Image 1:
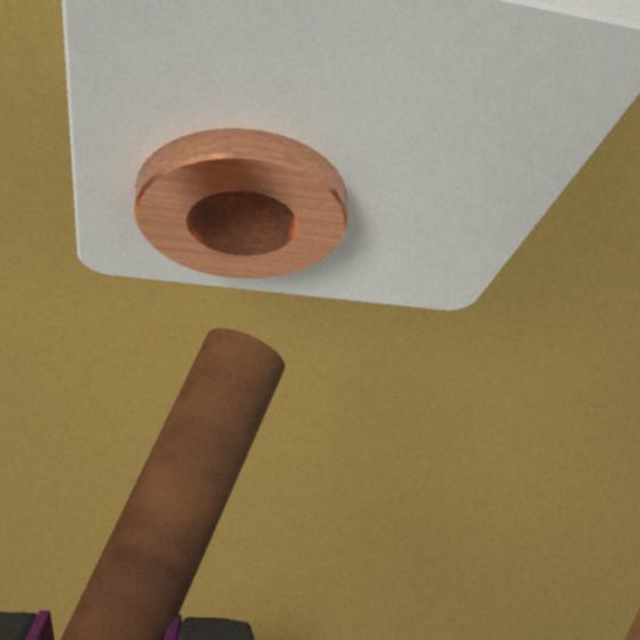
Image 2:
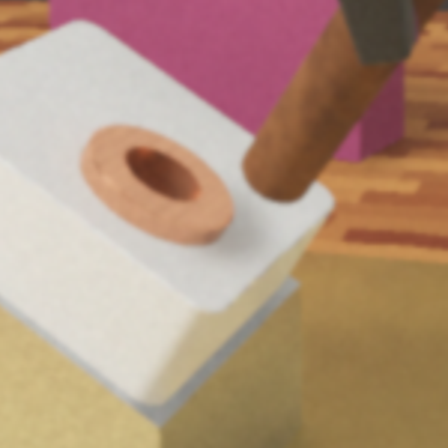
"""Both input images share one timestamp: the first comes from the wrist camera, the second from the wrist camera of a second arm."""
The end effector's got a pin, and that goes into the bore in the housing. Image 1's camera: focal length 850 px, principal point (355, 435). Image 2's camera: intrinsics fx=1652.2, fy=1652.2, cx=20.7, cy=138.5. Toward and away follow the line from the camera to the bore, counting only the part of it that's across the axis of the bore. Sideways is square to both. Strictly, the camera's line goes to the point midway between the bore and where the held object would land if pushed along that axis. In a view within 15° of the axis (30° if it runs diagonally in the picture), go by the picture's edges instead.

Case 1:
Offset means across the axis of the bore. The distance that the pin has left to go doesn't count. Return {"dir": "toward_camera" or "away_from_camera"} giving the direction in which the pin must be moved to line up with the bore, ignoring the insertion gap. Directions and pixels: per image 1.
{"dir": "toward_camera"}
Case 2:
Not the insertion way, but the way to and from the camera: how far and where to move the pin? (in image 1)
14 mm closer to the camera
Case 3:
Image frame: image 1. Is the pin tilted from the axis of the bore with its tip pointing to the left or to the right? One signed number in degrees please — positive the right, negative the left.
21.6
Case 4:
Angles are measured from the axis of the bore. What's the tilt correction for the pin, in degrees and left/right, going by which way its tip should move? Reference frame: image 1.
21.6° left
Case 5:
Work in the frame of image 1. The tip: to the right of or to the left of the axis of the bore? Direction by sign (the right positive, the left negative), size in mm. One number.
1
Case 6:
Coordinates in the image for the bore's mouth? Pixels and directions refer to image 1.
(242, 225)
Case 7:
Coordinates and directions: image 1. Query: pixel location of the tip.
(245, 352)
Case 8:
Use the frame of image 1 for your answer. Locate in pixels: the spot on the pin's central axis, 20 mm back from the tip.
(183, 488)
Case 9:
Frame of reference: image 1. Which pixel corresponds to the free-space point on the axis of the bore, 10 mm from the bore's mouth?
(241, 298)
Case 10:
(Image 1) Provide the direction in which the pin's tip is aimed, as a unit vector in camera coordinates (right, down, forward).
[0.33, -0.87, 0.36]
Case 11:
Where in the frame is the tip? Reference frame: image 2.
(275, 173)
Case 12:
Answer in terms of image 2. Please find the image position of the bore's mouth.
(163, 173)
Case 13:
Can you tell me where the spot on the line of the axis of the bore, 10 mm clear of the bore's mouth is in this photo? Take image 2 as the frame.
(193, 123)
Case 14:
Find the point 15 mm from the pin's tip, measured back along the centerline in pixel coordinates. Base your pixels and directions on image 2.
(315, 114)
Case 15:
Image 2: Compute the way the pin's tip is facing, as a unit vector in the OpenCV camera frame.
[-0.27, 0.58, 0.77]
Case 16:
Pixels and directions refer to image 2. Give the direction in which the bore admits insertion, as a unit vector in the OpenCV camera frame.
[-0.42, 0.77, 0.48]
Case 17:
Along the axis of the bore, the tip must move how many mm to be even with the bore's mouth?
10 mm
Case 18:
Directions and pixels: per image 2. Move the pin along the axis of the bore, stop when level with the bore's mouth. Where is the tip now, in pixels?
(243, 223)
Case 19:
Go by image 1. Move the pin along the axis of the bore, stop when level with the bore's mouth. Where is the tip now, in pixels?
(246, 287)
